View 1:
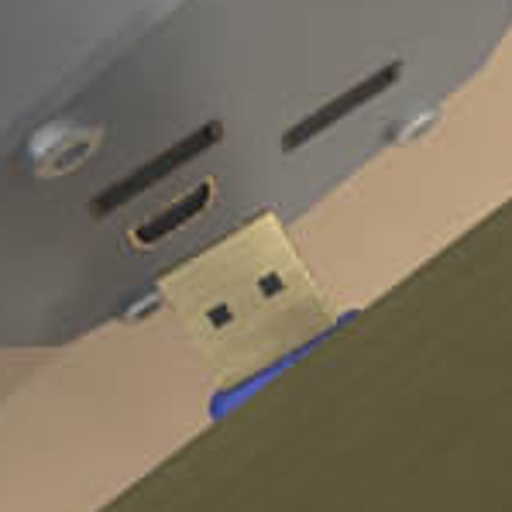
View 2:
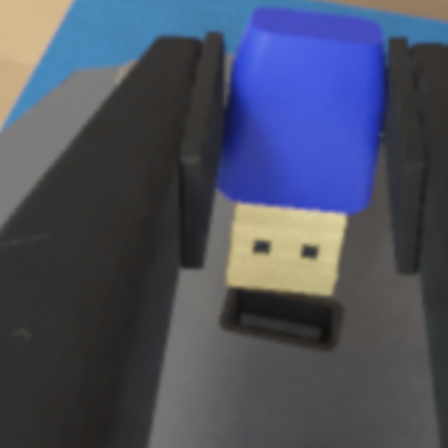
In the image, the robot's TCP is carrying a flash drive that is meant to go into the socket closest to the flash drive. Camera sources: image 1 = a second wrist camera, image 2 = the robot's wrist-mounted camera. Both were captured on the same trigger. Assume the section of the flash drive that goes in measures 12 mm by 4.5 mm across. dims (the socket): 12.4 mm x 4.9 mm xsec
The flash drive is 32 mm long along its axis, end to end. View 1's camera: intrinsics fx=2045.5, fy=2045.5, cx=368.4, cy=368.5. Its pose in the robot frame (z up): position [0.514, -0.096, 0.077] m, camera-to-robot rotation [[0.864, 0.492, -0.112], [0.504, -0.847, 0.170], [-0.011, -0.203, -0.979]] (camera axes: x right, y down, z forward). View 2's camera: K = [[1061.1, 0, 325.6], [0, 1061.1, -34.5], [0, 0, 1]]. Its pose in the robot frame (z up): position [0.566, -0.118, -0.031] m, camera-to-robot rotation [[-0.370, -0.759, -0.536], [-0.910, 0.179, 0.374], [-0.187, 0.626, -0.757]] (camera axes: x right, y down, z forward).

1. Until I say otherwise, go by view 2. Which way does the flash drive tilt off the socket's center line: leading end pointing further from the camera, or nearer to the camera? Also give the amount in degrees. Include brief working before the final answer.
If it were straight, the flash drive would be seen about 33° from end-on
It's seen about 53° from end-on
Its rear end leans 53 - 33 = 20° further from the camera, so its leading end points nearer to the camera
=> nearer, 20°
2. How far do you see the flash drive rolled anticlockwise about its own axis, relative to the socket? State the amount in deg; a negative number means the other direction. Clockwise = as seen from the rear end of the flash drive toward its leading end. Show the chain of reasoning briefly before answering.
Across its leading end, its midline runs from [226, 274] to [332, 284]
Matched to the socket, that would run from [228, 268] to [331, 290]
So it's rolled about 10° anticlockwise
=> 10
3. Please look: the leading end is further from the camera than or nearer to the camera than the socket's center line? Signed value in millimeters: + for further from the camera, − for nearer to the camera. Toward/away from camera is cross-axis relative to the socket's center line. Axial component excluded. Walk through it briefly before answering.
View 2: leading end at [279, 279], socket at [282, 315]
View 1: leading end at [212, 242], socket at [156, 169]
Let g be the gap along the axis, d the offset away from view 2's camera, and s the offset to the right in view 2
s ≈ -0.5 mm
In view 2 it looks 3.9 mm out along the axis: 0.52 g + 0.85 d = 3.9
In view 1 it looks 8.1 mm out along the axis: 0.95 g + 0.31 d + 0.03 s = 8.1
Solving: g = 8.8 mm, d = -0.8 mm
=> -0.8
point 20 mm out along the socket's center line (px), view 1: [280, 347]
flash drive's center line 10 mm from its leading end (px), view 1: [271, 337]
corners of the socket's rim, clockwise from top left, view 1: [94, 198], [211, 123], [216, 140], [102, 214]
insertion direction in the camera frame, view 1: [-0.56, -0.81, 0.17]
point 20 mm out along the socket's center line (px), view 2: [287, 212]
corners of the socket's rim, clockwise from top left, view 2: [236, 288], [337, 308], [329, 344], [226, 323]
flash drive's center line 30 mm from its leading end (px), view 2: [315, 39]
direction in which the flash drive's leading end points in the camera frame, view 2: [-0.14, 0.93, 0.35]
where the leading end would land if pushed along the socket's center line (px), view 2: [277, 321]
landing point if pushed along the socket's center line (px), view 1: [158, 164]
